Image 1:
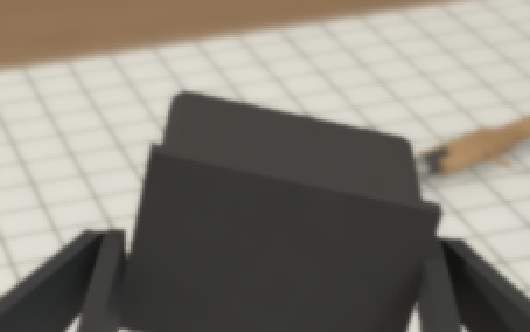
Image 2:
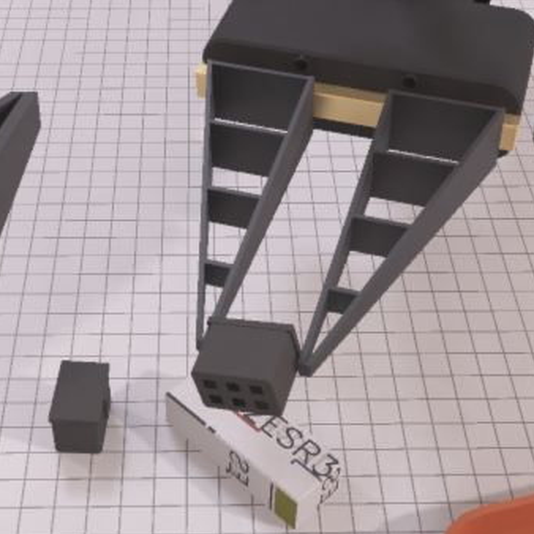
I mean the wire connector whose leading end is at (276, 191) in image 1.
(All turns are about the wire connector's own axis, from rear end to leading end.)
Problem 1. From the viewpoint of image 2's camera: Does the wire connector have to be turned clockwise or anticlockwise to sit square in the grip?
Clockwise

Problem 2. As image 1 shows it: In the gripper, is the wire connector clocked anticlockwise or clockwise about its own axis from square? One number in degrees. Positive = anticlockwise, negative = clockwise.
-11
